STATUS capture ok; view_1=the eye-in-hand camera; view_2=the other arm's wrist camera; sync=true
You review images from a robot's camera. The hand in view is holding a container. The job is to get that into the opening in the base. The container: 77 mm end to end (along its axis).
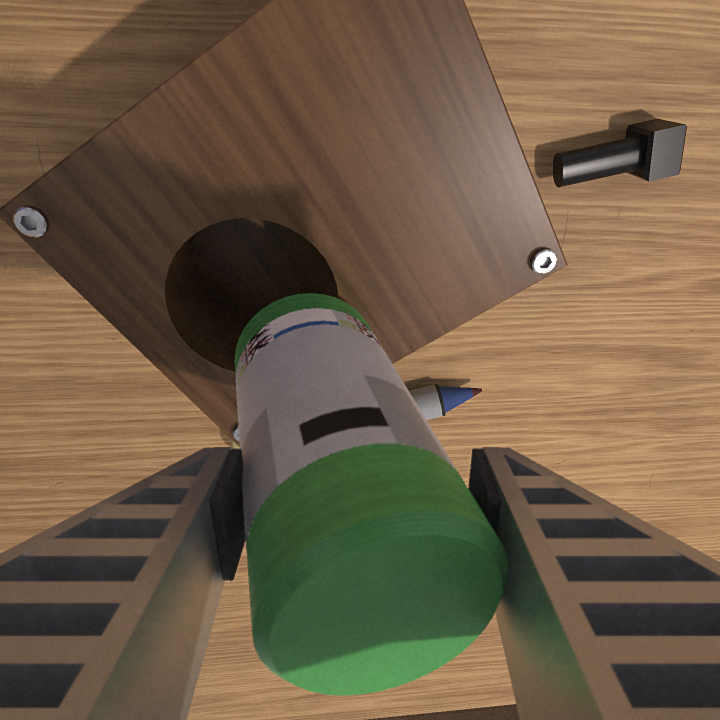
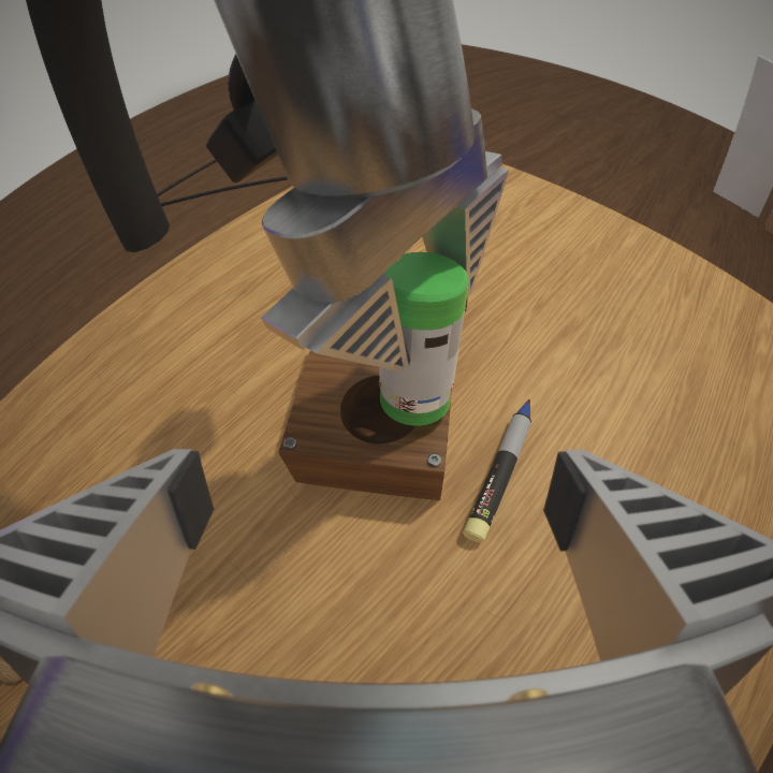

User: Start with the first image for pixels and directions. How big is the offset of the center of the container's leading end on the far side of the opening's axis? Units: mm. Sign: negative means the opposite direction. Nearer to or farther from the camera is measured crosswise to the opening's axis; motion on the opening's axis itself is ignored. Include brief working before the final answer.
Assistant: The first image: leading end at [306, 355], opening at [254, 303]
The second image: leading end at [415, 400], opening at [380, 407]
Let g be the gap along the axis, d the offset away from the first image's camera, and s the offset to the right in the first image
s ≈ 14.1 mm
In the first image it looks 10.7 mm out along the axis: 0.43 g + 0.9 d - 0.11 s = 10.7
In the second image it looks 1.5 mm out along the axis: 0.54 g - 0.69 d + 0.48 s = 1.5
Solving: g = 4.7 mm, d = 11.3 mm
Answer: 11.3

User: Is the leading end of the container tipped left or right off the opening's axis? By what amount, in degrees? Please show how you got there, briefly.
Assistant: Leading end at [306, 355]
50 mm back along its center line: [347, 485]
If it were straight, that would be at [308, 499]
The difference has a component of 37.4 px right
At about 5.56 px/mm, that's 37.4 / 5.56 = 6.7 mm
Its tail end leans asin(6.7 / 50) = 8° that way, so its leading end points left
Answer: 8° left

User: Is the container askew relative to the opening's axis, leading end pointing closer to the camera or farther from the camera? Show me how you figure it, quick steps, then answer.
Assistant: Leading end at [306, 355]
50 mm back along its center line: [347, 485]
If it were straight, that would be at [308, 499]
The difference has a component of 13.0 px closer to the camera
At about 4.05 px/mm, that's 13.0 / 4.05 = 3.2 mm
Its tail end leans asin(3.2 / 50) = 4° that way, so its leading end points farther from the camera
Answer: farther

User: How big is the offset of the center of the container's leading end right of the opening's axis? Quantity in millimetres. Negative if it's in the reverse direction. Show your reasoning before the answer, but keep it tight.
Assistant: Leading end at [306, 355], opening at [254, 303]
Gap along the axis ≈ 4.8 mm
Pushed straight in, it lands at [305, 346]
Its miss has a component of 55.0 px right
Scale that way ≈ 3.89 px/mm
Offset = 55.0 / 3.89 = 14.1 mm
Answer: 14.1
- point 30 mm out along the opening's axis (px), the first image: [242, 365]
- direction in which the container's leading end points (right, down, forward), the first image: [-0.25, -0.48, 0.84]
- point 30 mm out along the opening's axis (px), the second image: [376, 373]
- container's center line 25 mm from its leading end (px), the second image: [417, 365]
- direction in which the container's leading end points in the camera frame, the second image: [0.00, 0.68, 0.73]
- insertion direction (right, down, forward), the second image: [0.06, 0.58, 0.81]
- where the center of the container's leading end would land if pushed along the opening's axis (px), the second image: [415, 405]
